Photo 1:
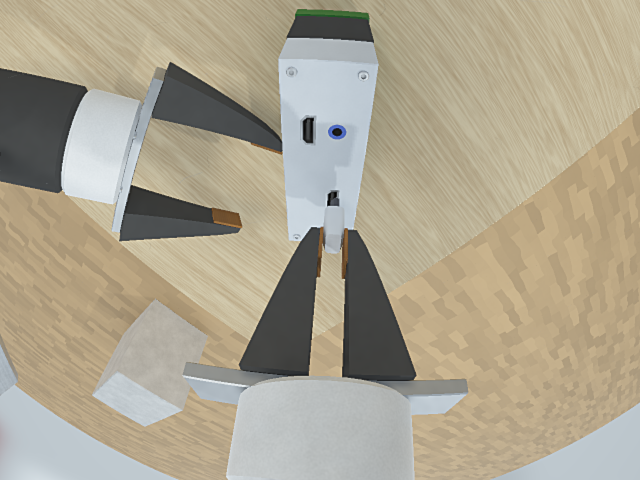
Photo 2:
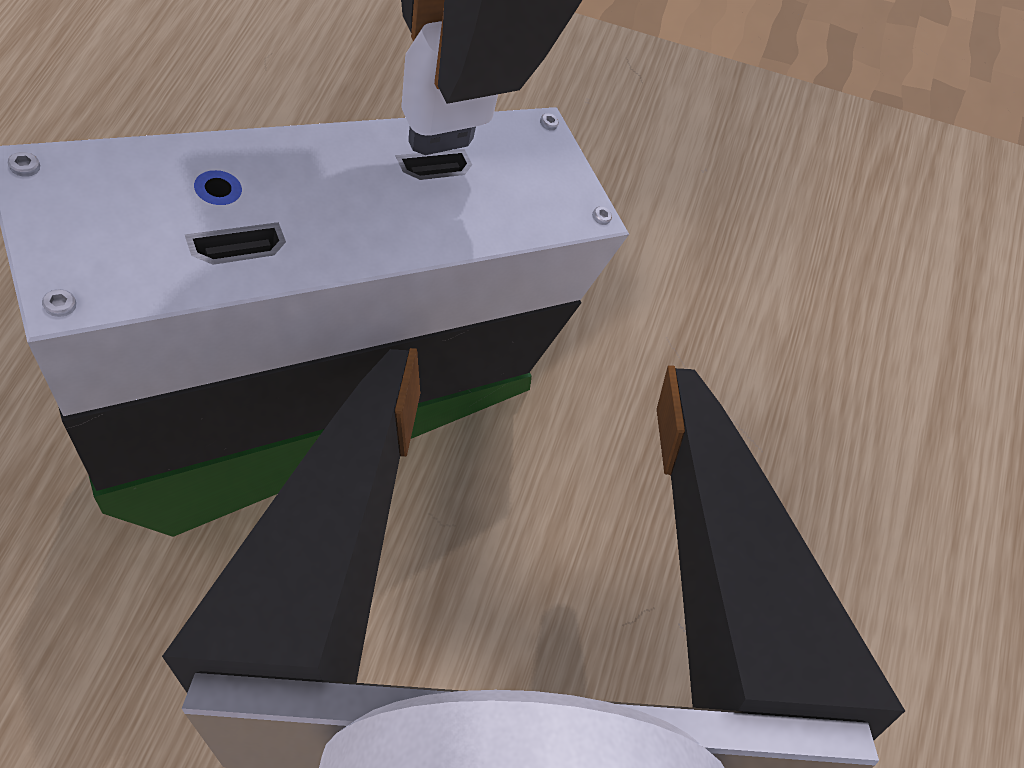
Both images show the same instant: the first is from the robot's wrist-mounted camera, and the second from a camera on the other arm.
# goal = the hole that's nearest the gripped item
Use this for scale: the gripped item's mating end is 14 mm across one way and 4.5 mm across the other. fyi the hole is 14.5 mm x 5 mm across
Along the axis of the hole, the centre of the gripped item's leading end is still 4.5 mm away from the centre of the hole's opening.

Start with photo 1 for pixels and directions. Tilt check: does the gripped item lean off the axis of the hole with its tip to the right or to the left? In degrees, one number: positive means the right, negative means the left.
0
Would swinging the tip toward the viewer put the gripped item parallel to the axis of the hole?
yes
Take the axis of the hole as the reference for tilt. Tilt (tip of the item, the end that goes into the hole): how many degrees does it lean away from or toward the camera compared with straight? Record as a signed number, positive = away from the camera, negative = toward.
9°
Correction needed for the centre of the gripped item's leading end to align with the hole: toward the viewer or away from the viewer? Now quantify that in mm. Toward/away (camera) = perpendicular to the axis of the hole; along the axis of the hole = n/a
toward, 1.0 mm
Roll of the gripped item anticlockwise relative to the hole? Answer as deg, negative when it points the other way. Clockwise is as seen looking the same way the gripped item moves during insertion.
0
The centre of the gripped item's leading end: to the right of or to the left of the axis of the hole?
right
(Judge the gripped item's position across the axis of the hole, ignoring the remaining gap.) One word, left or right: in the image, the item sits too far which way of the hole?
right
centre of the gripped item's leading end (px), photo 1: (334, 208)
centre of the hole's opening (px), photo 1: (331, 200)
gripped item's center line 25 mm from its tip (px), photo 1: (333, 240)
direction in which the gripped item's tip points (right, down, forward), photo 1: [0.06, -0.69, 0.72]
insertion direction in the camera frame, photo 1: [0.05, -0.80, 0.60]
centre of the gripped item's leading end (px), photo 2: (442, 143)
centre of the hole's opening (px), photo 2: (436, 164)
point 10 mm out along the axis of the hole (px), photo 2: (448, 130)
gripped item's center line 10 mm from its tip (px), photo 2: (448, 108)
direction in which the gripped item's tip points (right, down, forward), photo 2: [-0.20, 0.40, 0.90]
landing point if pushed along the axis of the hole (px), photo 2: (437, 158)
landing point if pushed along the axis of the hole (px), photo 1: (334, 202)
